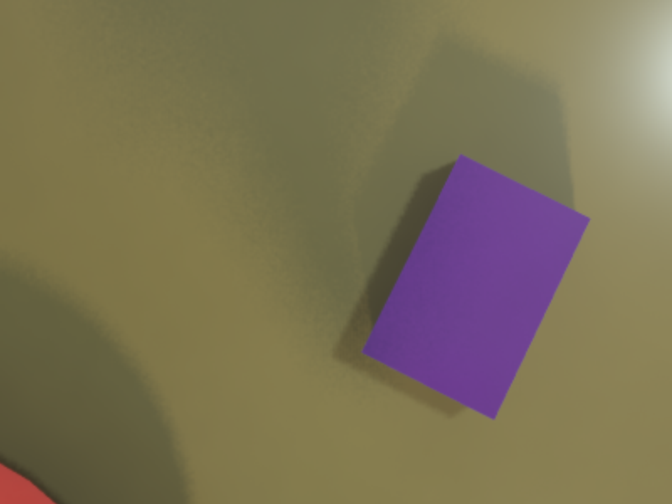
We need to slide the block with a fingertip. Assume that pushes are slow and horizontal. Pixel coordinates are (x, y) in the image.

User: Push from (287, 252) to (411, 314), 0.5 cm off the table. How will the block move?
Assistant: It slides, and turns counterclockwise by about 25° (seen from above).
